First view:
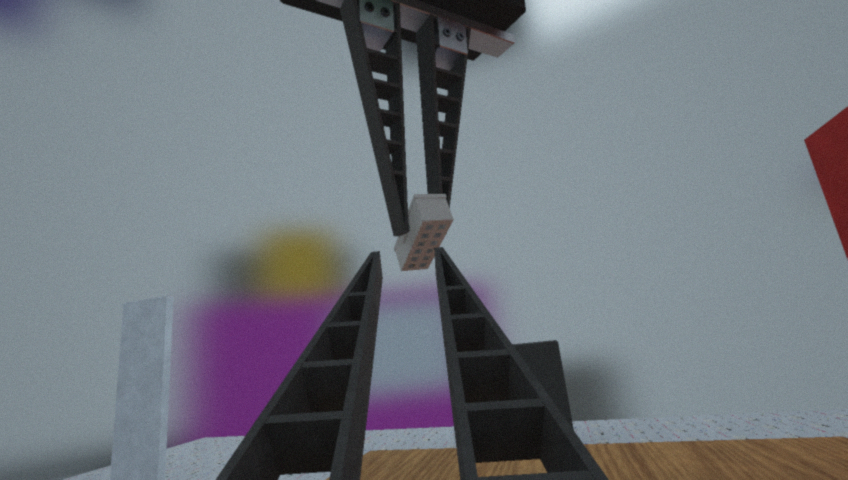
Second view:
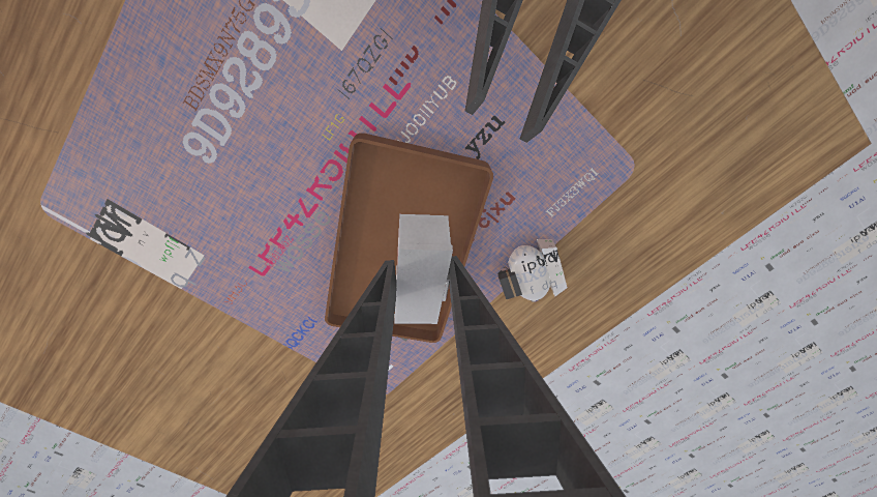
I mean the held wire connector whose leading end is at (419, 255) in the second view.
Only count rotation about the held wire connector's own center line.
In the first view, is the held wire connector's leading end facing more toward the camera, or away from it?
toward
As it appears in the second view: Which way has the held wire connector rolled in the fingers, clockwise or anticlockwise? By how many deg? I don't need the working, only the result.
8° clockwise
